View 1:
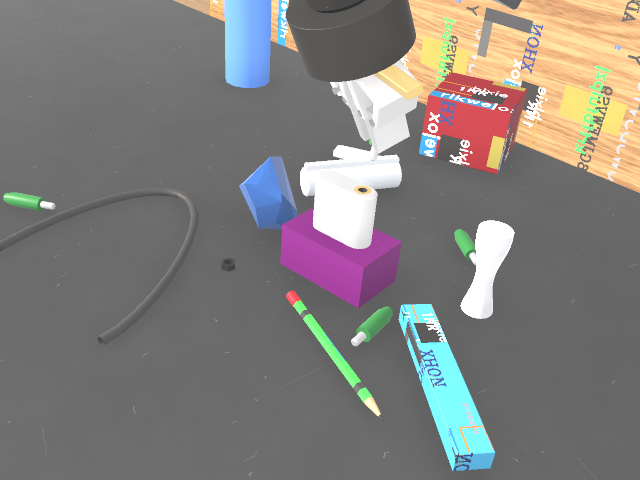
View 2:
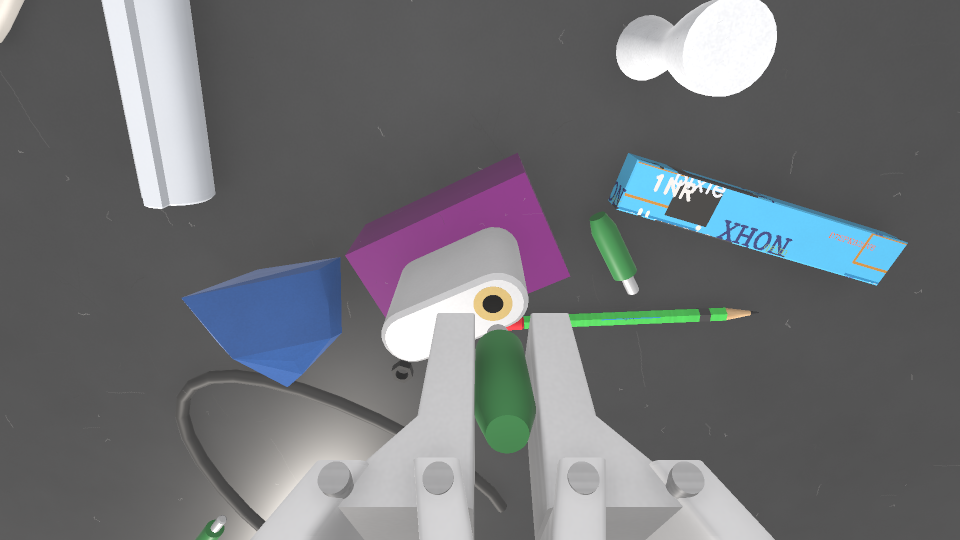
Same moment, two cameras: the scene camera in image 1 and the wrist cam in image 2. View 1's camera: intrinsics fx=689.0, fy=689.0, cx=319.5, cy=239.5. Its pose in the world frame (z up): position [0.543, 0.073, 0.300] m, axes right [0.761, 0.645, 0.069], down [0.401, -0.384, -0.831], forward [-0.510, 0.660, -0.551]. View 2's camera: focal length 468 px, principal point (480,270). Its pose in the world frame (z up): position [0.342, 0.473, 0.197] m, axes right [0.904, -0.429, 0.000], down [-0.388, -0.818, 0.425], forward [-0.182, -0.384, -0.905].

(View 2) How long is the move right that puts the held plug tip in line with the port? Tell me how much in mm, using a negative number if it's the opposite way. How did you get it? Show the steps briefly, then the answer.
Tip at (497,333), port at (492,304)
Gap along the axis ≈ 22.4 mm
Pushed straight in, it lands at (494,291)
Its miss has a component of 2.7 px right
Scale that way ≈ 3.39 px/mm
Offset = 2.7 / 3.39 = 0.8 mm
Answer: -0.8

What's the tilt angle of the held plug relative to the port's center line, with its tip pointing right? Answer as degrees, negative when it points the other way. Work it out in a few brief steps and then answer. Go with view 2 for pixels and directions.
Tip at (497,333)
30 mm back along its center line: (503,395)
If it were straight, that would be at (502,418)
The difference has a component of 2.0 px right
At about 5.27 px/mm, that's 2.0 / 5.27 = 0.4 mm
Its rear end leans asin(0.4 / 30) = 1° that way, so its tip points left
Answer: -1

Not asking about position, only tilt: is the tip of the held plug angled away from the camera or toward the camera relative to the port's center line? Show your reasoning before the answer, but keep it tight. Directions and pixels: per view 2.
Tip at (497,333)
30 mm back along its center line: (503,395)
If it were straight, that would be at (502,418)
The difference has a component of 21.6 px toward the camera
At about 4.11 px/mm, that's 21.6 / 4.11 = 5.3 mm
Its rear end leans asin(5.3 / 30) = 10° that way, so its tip points away from the camera
Answer: away

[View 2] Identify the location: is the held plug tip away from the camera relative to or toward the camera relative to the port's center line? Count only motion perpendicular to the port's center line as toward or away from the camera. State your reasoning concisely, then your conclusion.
View 2: tip at (497,333), port at (492,304)
View 1: tip at (372,159), port at (362,190)
Let g be the gap along the axis, d the offset away from view 2's camera, and s the offset to the right in view 2
s ≈ 0.8 mm
In view 2 it looks 7.3 mm out along the axis: 0.49 g + 0.87 d - 0.01 s = 7.3
In view 1 it looks 20.4 mm out along the axis: 0.87 g - 0.27 d - 0.4 s = 20.4
Solving: g = 22.5 mm, d = -4.3 mm
Answer: toward
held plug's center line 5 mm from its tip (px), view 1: (374,152)
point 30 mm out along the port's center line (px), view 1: (367,149)
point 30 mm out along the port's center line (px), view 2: (496,365)
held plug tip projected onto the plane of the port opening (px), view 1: (368,189)
